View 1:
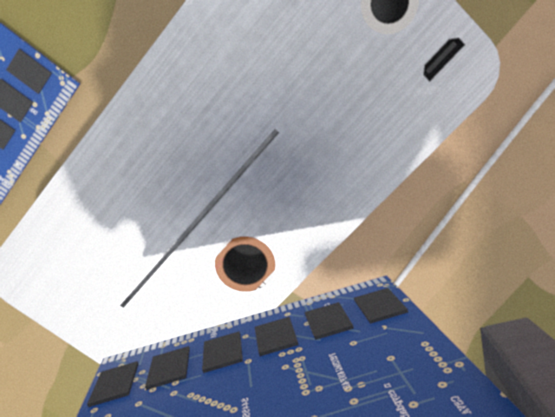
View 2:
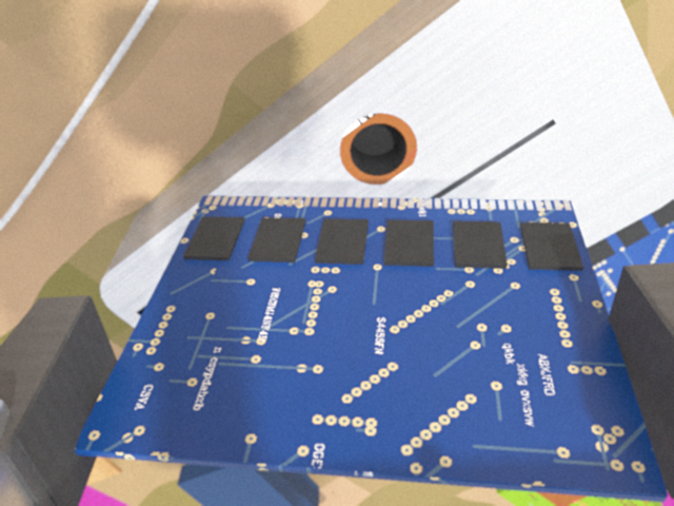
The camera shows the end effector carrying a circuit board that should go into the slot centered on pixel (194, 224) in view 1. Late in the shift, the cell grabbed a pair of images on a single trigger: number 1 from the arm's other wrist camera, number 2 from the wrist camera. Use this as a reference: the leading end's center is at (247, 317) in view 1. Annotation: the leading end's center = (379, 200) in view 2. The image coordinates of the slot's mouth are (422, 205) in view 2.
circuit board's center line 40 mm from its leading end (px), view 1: (259, 402)
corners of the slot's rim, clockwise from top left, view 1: (271, 132), (276, 136), (126, 305), (121, 302)
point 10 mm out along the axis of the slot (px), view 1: (189, 235)
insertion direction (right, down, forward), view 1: [-0.01, -0.34, 0.94]
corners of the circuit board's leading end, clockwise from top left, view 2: (211, 195), (561, 199), (560, 205), (212, 200)
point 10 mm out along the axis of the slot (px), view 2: (427, 223)
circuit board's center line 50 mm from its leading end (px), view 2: (360, 371)
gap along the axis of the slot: 31 mm
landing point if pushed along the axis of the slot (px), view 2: (370, 143)
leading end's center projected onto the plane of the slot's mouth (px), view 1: (252, 269)

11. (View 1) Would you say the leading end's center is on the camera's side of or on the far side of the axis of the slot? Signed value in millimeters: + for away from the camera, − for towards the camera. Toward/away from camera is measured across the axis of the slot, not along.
11

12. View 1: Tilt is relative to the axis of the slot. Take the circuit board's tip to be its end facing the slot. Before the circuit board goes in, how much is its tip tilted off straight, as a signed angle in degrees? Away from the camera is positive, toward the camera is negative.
+8°

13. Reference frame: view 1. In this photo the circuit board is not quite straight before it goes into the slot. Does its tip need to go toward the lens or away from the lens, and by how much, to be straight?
Toward the lens, 8°

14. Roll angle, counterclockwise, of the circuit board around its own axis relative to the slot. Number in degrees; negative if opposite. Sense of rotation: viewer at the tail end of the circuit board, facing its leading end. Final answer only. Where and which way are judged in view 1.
-34

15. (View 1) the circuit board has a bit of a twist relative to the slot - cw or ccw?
cw

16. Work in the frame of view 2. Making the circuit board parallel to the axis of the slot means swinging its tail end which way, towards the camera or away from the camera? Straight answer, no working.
towards

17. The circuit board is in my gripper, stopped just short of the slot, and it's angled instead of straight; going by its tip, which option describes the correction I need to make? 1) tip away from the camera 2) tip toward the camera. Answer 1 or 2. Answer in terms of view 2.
1
